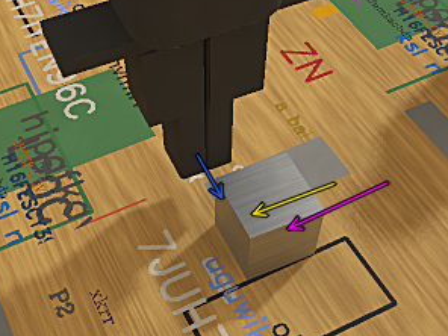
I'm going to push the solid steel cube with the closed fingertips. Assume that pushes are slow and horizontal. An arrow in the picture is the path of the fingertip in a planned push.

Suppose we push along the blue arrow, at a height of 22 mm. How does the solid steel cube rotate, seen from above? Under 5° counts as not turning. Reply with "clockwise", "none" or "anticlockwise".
anticlockwise
